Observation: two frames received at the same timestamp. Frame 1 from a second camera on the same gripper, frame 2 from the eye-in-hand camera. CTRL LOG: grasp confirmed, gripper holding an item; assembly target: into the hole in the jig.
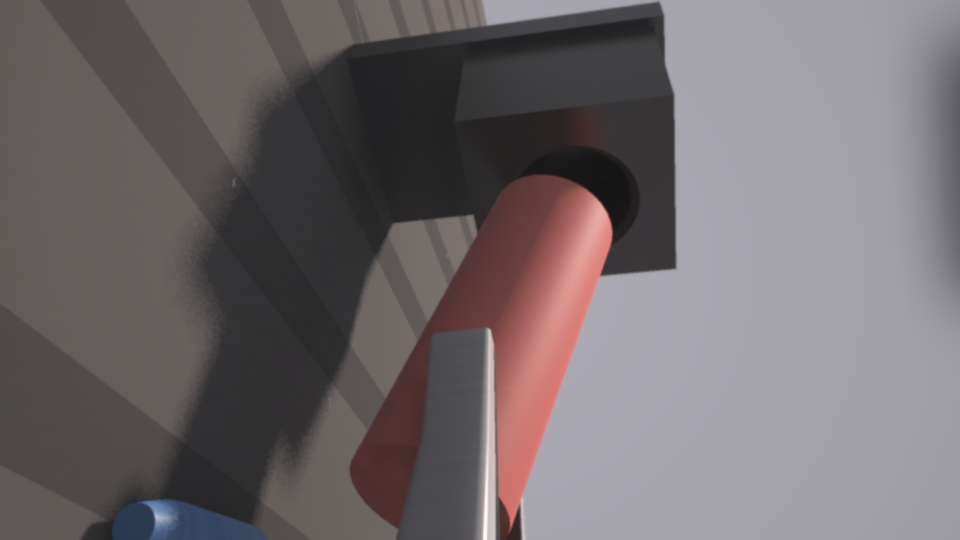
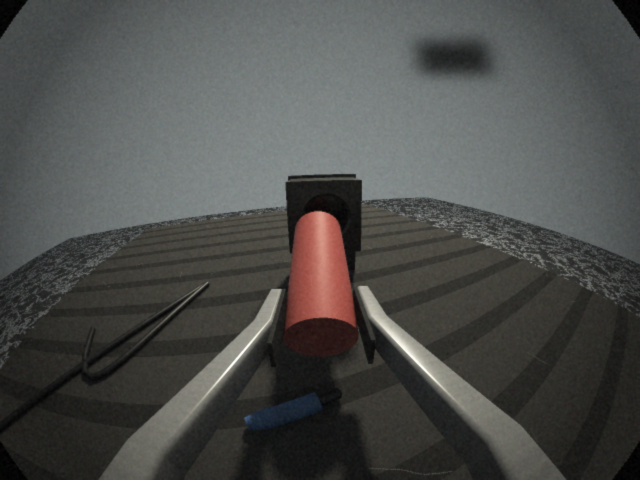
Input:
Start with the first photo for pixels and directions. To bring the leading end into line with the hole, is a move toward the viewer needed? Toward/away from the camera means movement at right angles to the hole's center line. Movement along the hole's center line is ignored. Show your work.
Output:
The first photo: leading end at [551, 226], hole at [571, 204]
The second photo: leading end at [317, 231], hole at [326, 217]
Let g be the gap along the axis, d the offset away from the first photo's camera, and s the offset to the right in the first photo
s ≈ -5.3 mm
In the first photo it looks 4.9 mm out along the axis: 0.56 g + 0.83 d + 0.02 s = 4.9
In the second photo it looks -7.2 mm across the axis (right is positive): 0.97 d + 0.24 s = -7.2
Solving: g = 18.0 mm, d = -6.1 mm
=> No
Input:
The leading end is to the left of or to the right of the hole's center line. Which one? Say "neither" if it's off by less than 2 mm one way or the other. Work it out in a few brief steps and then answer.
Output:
Leading end at [551, 226], hole at [571, 204]
Gap along the axis ≈ 17.9 mm
Pushed straight in, it lands at [550, 185]
Its miss has a component of 20.8 px to the left
Scale that way ≈ 3.91 px/mm
Offset = 20.8 / 3.91 = 5.3 mm
=> Left
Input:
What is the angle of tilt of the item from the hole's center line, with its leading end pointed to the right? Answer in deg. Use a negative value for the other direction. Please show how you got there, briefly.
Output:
Leading end at [551, 226]
30 mm back along its center line: [513, 310]
If it were straight, that would be at [553, 311]
The difference has a component of 40.6 px to the left
At about 4.79 px/mm, that's 40.6 / 4.79 = 8.5 mm
Its back end leans asin(8.5 / 30) = 16° that way, so its leading end points to the right
=> 16
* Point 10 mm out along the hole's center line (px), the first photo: [573, 226]
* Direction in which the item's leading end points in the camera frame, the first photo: [0.33, -0.63, 0.70]
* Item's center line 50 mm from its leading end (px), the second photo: [319, 288]
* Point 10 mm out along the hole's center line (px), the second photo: [327, 221]
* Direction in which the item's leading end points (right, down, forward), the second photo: [-0.02, -0.56, 0.83]
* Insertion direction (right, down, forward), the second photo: [-0.02, -0.30, 0.95]
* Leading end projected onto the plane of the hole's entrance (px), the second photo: [317, 224]
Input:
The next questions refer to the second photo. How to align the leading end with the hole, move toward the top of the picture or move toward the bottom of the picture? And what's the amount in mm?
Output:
Up, 5.1 mm
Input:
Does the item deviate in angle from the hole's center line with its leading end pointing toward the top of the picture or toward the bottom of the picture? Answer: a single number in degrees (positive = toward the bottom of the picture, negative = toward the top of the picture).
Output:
-16
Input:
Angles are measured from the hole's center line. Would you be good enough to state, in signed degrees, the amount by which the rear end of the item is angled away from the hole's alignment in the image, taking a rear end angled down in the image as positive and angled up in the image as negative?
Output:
+16°
